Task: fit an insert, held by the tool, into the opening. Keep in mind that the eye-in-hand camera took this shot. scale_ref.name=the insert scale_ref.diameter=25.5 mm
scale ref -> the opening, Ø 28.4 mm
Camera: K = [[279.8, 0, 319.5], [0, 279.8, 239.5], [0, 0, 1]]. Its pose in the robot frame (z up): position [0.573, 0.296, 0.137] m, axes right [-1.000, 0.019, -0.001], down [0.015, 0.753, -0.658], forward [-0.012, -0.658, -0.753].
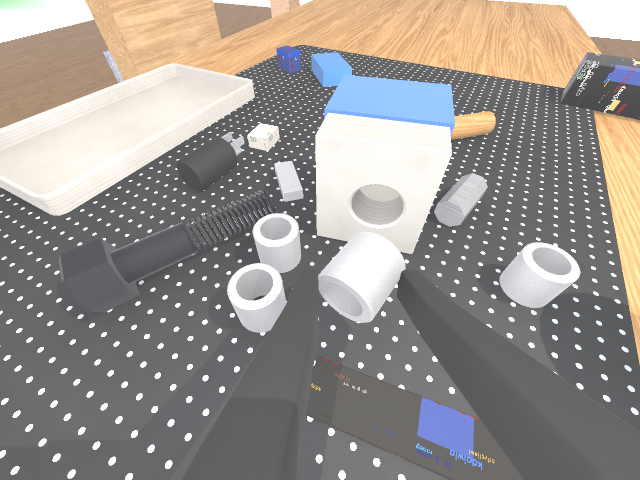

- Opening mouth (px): [376, 207]
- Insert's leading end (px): [376, 256]
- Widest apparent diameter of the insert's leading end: 63 px
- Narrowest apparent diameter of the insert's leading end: 36 px
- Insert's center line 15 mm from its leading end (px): [357, 281]
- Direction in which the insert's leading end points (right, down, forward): [0.60, -0.61, 0.51]
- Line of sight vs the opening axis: 41°
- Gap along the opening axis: 0.0425 m
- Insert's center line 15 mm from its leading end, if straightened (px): [371, 286]
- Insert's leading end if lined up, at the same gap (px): [364, 269]
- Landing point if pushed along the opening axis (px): [387, 192]
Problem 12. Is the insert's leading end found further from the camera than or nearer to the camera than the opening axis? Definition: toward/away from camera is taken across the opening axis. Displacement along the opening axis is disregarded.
Nearer
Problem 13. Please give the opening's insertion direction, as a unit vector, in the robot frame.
[-0.28, -0.96, 0.00]
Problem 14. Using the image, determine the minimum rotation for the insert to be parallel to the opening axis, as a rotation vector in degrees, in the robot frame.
[1, 0, 22]
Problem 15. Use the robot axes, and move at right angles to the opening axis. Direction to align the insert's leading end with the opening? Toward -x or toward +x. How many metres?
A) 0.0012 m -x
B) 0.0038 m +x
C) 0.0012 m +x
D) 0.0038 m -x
B
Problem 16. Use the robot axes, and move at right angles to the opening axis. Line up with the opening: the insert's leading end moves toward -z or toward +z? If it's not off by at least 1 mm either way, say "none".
-z
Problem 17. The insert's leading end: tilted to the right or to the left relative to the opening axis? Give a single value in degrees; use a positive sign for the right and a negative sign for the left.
22
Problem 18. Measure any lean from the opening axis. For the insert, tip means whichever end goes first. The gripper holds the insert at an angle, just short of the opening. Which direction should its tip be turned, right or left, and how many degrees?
Left, 22 degrees
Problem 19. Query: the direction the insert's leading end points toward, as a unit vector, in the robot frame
[-0.62, -0.79, 0.02]
